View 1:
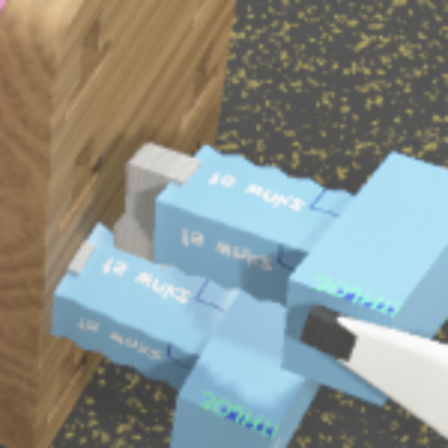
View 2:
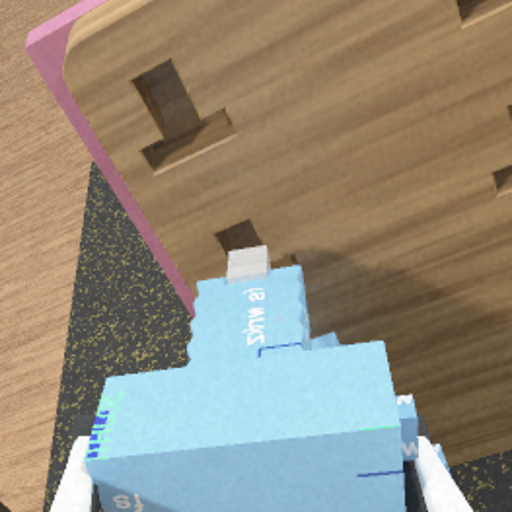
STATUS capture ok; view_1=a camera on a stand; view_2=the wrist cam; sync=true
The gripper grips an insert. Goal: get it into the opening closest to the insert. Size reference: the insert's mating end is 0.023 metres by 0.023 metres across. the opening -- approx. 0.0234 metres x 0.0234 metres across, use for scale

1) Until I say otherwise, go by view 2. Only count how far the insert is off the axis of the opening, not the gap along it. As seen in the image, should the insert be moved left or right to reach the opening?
Left

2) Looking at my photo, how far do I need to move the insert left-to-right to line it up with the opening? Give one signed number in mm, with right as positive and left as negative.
-0.9 mm

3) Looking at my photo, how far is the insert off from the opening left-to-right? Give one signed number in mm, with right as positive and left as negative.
+0.9 mm

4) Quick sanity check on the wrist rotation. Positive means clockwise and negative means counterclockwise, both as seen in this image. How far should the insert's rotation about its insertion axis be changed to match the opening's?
-13°

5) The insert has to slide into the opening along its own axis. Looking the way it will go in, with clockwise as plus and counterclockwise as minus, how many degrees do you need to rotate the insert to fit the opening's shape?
-13°

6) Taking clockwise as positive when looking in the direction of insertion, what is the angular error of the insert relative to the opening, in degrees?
13°

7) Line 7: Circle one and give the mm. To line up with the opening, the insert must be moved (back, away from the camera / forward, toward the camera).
Back, away from the camera, 1.7 mm

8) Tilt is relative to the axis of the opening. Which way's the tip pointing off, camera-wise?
Away from the camera.

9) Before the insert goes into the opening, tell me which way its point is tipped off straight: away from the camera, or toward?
Away

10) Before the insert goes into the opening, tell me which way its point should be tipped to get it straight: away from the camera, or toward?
Toward

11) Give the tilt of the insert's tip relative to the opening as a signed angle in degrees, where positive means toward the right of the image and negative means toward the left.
+5°

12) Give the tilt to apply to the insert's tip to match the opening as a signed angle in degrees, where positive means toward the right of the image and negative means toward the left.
-5°
